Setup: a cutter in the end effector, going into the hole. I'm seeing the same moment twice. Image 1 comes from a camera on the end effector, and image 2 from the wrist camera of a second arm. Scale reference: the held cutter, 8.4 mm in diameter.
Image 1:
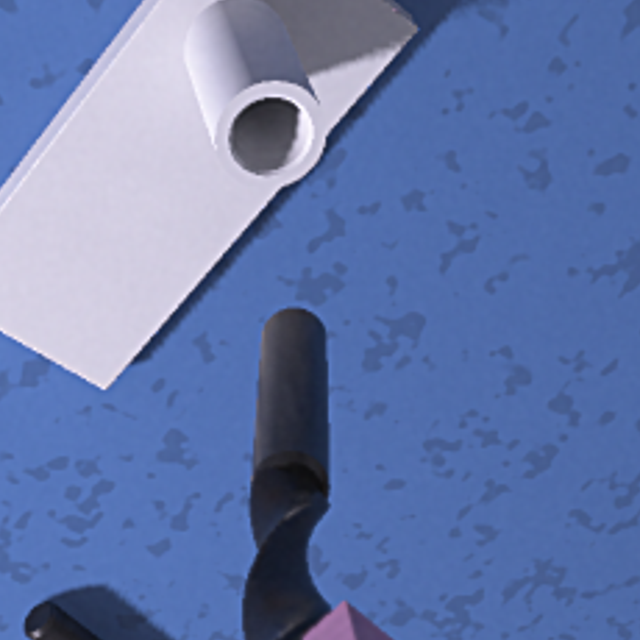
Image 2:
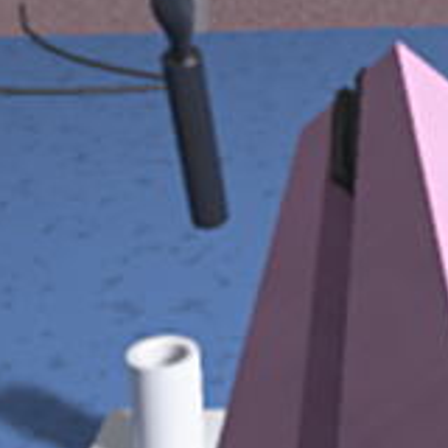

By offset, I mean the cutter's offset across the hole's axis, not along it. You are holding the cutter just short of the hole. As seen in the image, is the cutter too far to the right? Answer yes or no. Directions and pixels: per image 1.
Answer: No
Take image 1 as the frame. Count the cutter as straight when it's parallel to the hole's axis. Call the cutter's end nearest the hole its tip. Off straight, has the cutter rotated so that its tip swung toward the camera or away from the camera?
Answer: Away from the camera
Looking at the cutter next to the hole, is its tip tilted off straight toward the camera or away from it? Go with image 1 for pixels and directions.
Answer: Its tip is tilted off away from the camera.
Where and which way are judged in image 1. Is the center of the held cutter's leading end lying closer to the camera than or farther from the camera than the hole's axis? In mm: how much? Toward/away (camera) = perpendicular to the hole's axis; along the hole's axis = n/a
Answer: farther, 11 mm
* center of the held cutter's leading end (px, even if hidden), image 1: (294, 336)
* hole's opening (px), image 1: (270, 136)
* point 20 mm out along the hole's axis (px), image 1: (301, 213)
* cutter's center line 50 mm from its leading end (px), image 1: (289, 521)
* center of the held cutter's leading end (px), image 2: (210, 220)
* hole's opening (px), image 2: (162, 352)
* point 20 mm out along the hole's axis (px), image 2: (157, 269)
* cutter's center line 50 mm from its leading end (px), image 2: (175, 23)
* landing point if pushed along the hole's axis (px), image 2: (216, 340)
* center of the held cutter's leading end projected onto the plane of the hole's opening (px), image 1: (252, 218)
